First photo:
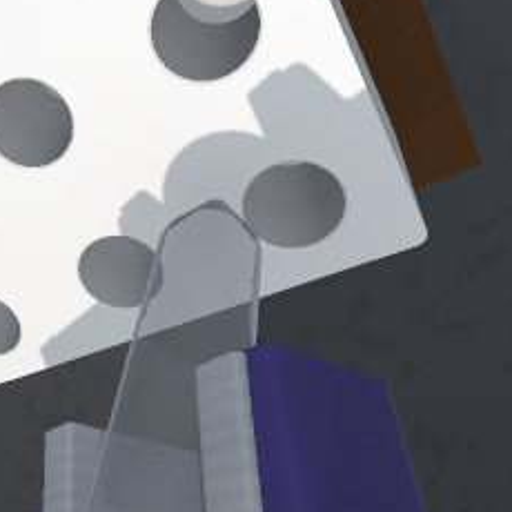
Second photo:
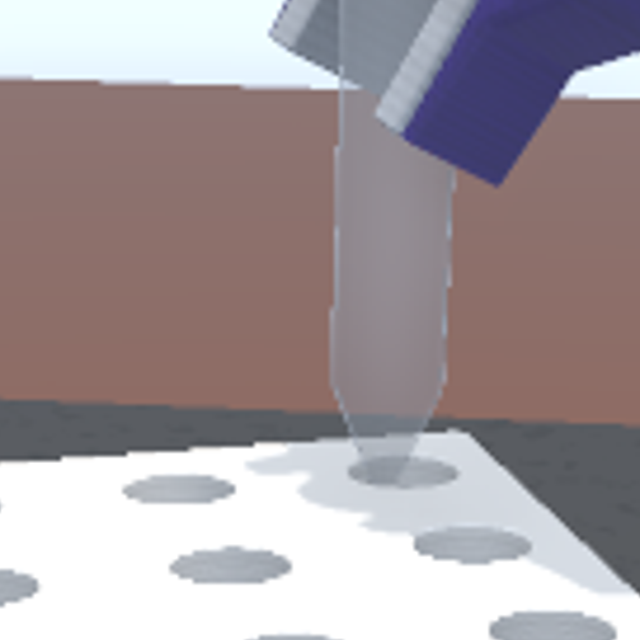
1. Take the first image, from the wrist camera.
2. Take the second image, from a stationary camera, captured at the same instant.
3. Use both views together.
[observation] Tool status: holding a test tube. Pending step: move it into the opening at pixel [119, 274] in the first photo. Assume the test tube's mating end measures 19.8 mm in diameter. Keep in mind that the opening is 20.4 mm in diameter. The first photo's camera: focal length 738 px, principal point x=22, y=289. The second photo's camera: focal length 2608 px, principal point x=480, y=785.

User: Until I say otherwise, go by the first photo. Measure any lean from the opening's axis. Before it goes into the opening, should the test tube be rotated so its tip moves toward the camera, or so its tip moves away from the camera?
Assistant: It should be rotated so its tip moves away from the camera.
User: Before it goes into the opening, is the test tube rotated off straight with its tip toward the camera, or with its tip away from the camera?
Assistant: It's rotated with its tip toward the camera.
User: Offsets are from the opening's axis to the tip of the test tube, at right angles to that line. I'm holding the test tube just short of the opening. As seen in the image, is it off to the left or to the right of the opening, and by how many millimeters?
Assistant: To the right, 17 mm
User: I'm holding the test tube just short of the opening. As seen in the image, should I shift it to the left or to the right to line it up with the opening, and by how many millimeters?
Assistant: To the left, 17 mm
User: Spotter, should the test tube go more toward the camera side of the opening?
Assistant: No
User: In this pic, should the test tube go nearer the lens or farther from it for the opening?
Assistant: Farther
